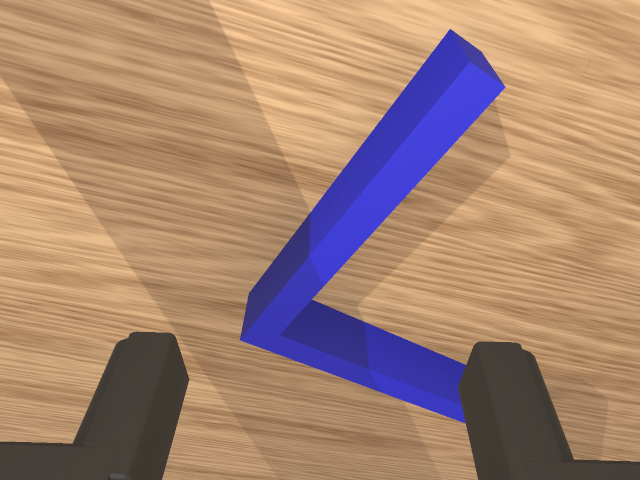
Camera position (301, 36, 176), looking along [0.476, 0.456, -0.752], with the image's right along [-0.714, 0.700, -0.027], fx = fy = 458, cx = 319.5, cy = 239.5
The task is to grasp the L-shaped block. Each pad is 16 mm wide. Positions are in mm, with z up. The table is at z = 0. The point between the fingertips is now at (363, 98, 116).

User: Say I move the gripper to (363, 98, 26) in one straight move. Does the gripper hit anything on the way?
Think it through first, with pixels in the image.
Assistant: Path of the gripper's tip: (323, 361) to (328, 153)
Height above the table: 116 mm to 26 mm
After 84 mm, a finger hits the L-shaped block at (415, 184).
Answer: Yes.
